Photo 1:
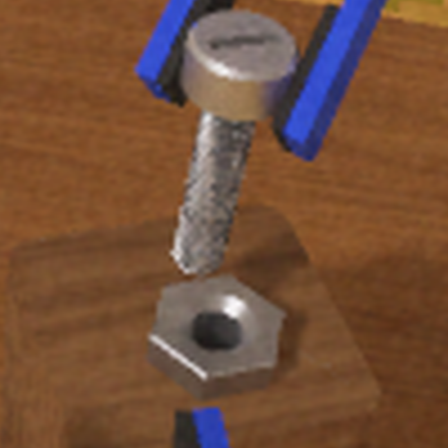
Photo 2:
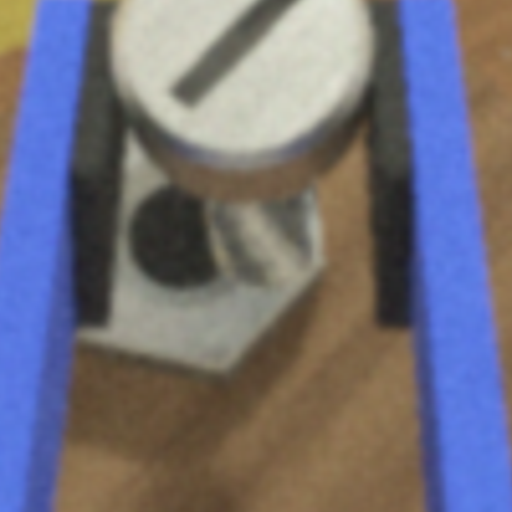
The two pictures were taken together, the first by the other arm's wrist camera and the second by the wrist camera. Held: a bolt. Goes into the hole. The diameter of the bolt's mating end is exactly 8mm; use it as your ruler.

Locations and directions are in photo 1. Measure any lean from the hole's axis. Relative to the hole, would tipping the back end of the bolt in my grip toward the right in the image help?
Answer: No
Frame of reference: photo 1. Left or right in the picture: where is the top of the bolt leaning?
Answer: Right
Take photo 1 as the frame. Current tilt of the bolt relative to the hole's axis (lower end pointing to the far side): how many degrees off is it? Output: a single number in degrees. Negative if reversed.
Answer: 0.8
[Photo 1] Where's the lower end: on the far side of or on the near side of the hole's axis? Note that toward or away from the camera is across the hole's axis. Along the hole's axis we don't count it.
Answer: far side
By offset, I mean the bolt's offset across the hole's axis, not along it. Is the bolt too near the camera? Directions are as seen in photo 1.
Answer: No
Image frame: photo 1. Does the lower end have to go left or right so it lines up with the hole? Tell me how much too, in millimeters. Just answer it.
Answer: right, 5.1 mm
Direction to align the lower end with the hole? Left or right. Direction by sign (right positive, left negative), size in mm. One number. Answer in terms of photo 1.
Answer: 5.1
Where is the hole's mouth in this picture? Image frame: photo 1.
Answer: (218, 323)
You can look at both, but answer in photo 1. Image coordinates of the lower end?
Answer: (197, 257)
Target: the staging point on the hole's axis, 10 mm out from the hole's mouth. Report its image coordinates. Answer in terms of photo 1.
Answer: (228, 278)
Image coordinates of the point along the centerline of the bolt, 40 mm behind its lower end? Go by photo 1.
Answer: (242, 51)
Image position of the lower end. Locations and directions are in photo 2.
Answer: (265, 239)
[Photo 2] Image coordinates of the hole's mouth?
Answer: (181, 228)
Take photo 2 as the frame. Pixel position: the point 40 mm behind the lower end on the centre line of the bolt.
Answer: (241, 49)
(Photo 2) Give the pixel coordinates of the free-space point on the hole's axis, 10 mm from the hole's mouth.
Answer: (176, 190)
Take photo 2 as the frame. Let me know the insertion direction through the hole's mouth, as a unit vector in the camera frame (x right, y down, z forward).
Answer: [0.00, 0.45, 0.90]
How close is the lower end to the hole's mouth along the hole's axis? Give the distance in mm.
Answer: 8.1 mm
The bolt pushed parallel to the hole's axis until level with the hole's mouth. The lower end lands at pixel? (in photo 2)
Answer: (266, 269)
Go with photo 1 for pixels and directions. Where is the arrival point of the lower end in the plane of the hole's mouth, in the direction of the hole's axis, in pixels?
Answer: (190, 293)
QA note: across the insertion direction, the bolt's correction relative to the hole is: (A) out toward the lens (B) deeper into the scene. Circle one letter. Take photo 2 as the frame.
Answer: B
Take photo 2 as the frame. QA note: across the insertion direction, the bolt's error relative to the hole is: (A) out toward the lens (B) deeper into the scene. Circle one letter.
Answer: A
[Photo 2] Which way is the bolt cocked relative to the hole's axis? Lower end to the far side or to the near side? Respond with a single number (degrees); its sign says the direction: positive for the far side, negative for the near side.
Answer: -0.4
